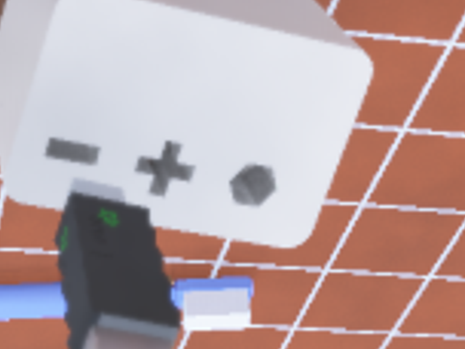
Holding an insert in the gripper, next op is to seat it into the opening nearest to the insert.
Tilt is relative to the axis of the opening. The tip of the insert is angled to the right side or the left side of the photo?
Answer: It is angled to the right side.

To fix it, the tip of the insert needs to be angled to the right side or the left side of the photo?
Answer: It needs to be angled to the left side.

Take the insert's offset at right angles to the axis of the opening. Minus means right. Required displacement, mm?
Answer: 1.4 mm

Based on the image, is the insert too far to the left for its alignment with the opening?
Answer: No

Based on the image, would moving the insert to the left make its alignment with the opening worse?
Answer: No

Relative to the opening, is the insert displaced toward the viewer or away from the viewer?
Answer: Away from the viewer

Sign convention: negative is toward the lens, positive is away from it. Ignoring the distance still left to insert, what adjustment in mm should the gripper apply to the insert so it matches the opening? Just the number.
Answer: -4.5

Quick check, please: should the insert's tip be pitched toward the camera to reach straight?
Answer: Yes

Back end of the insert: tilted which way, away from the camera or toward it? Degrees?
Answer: Toward the camera, 2°
